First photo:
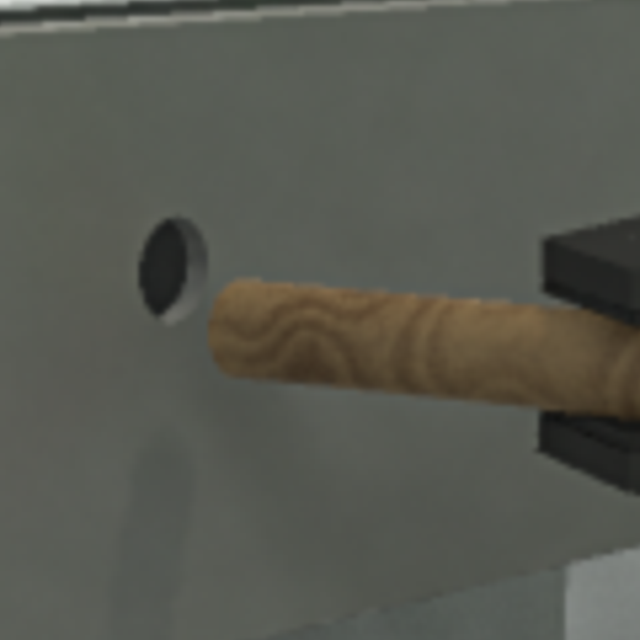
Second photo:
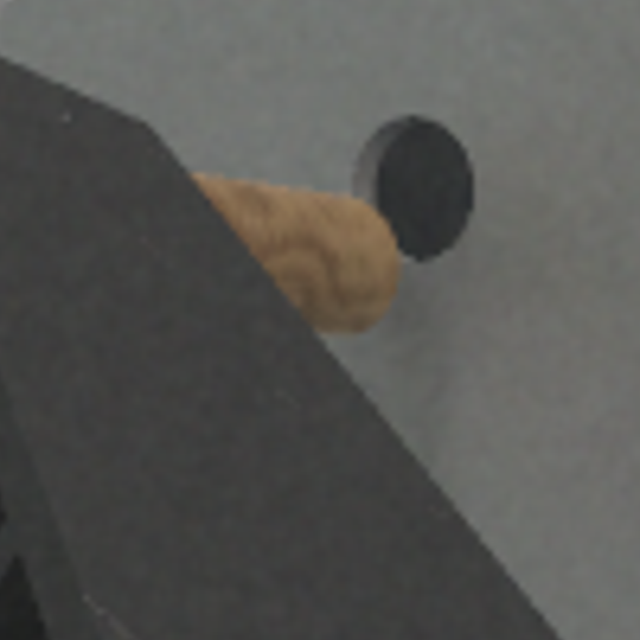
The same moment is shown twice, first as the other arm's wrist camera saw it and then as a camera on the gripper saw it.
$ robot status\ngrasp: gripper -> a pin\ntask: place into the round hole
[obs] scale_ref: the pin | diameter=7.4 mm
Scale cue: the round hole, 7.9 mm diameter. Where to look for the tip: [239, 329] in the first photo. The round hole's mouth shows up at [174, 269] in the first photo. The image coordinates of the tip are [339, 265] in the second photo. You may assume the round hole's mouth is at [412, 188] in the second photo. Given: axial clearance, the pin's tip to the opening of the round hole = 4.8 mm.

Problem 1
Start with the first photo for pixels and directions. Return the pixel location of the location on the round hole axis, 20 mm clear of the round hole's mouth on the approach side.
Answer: [381, 296]

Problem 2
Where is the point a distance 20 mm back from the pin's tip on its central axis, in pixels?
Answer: [455, 349]

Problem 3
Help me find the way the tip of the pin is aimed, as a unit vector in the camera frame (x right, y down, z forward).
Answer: [-0.83, -0.13, 0.54]

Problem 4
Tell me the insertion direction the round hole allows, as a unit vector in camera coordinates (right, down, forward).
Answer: [-0.81, -0.16, 0.56]

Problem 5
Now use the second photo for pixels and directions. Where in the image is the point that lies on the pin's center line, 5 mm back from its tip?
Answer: [285, 258]

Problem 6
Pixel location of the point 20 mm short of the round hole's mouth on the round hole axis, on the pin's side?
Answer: [175, 153]

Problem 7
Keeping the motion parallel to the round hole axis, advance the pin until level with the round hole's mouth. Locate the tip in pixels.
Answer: [393, 271]

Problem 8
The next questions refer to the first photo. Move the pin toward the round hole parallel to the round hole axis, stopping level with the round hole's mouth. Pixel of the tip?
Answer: [190, 322]

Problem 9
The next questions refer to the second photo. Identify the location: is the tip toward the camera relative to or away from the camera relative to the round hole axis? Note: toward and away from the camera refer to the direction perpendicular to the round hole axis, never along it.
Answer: away

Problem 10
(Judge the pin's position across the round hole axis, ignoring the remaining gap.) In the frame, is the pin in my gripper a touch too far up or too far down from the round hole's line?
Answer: down

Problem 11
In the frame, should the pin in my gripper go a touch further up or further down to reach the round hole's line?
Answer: up

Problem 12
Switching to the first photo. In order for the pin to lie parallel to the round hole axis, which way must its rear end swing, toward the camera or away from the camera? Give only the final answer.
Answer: toward

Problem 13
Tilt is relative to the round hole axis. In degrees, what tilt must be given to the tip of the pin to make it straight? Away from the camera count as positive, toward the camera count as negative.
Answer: +1.6°
